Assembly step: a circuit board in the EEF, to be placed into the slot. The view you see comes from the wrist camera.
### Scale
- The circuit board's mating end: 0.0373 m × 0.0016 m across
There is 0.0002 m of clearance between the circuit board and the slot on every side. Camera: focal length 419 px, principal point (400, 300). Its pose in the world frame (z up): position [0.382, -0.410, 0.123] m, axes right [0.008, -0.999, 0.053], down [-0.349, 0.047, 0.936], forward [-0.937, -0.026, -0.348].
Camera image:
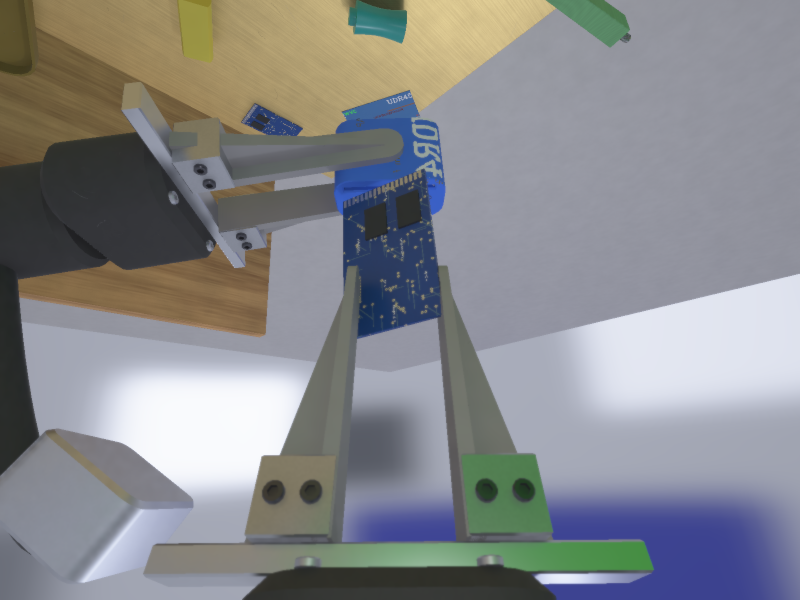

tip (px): (382, 186)
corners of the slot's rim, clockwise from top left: (343, 188), (435, 185), (434, 188), (344, 191)
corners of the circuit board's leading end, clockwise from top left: (342, 201), (424, 167), (425, 170), (344, 203)
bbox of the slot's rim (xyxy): [343, 185, 435, 191]
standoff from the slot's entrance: 2 mm
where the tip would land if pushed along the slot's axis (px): (382, 182)
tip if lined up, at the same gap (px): (389, 192)

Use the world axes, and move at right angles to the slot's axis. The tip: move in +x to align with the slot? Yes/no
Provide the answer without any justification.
no

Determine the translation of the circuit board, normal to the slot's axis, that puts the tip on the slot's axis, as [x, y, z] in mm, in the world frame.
[-3.7, -2.8, 0.3]

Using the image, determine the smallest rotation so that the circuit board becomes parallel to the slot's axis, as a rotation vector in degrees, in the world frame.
[-1, -3, 0]

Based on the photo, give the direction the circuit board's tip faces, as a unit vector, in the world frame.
[-0.13, 0.01, -0.99]

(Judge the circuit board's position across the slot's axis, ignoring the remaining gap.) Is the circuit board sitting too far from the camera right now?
No

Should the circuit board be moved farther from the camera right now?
Yes

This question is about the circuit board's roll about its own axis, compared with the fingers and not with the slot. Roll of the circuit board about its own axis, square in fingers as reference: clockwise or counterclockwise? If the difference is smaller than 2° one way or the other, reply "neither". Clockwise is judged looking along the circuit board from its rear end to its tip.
counterclockwise

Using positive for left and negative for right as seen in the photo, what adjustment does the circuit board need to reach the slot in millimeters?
-3 mm

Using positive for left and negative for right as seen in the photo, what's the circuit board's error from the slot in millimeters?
+3 mm

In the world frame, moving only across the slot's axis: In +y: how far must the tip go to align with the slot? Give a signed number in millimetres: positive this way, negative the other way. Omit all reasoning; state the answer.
-3

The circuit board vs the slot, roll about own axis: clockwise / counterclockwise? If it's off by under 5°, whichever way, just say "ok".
counterclockwise

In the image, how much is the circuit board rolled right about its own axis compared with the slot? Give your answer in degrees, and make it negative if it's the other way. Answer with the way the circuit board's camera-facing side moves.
-27

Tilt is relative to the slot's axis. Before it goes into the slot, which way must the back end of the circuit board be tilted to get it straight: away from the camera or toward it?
The back end must be tilted 3° away from the camera.
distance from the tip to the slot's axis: 5 mm
